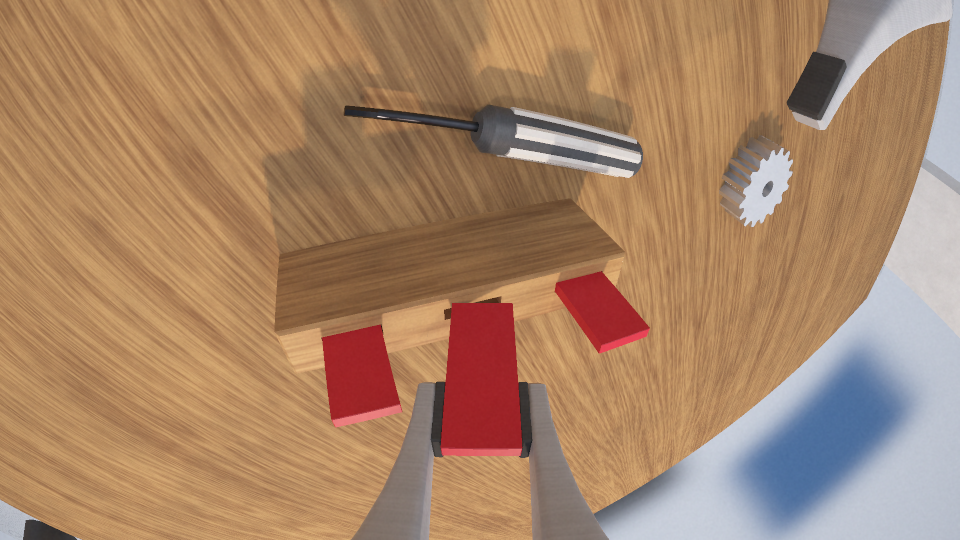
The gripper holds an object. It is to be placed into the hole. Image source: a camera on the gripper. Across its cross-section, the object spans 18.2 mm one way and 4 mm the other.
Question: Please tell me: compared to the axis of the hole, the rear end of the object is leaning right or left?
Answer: left

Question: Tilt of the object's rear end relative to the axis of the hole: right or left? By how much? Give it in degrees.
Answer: left, 19°

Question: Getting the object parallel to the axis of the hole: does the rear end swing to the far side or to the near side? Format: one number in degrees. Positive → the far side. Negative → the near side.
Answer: 7

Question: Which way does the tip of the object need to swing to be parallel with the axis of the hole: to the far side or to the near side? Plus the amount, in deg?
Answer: near side, 7°

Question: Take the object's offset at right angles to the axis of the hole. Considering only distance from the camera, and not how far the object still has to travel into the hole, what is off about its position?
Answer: It is too close to the camera

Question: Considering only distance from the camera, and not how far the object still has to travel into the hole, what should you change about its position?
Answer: Move it farther from the camera

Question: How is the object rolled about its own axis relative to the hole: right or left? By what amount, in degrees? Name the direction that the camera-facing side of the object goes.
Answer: 0°
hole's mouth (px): [473, 308]
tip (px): [482, 307]
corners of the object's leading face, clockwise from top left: [452, 302], [512, 302], [511, 312], [452, 311]
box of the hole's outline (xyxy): [443, 296, 501, 320]
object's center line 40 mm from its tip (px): [481, 421]
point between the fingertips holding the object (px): [481, 391]
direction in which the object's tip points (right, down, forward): [0.01, -0.62, 0.79]
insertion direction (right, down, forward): [-0.33, -0.59, 0.73]
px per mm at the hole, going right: 3.2
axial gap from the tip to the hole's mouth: 3.2 mm
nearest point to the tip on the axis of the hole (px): [476, 314]
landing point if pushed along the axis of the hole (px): [478, 300]
